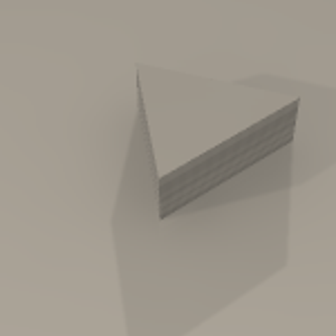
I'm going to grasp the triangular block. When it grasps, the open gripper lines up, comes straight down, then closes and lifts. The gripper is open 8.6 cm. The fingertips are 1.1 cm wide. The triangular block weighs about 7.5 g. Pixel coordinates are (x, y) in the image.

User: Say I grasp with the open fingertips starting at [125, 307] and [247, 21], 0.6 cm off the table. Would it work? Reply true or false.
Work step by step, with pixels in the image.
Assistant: Way in: clear.
The fingers overlap it by 0.9 cm from their tips.
Width at the pads: 3.0 cm
Once gripped, the pads press on it head-on.
Weight: about 7.5 g
Center of mass: [197, 132], 0.4 cm horizontally from the middle of where it's gripped
The pads can hold that.
Answer: true
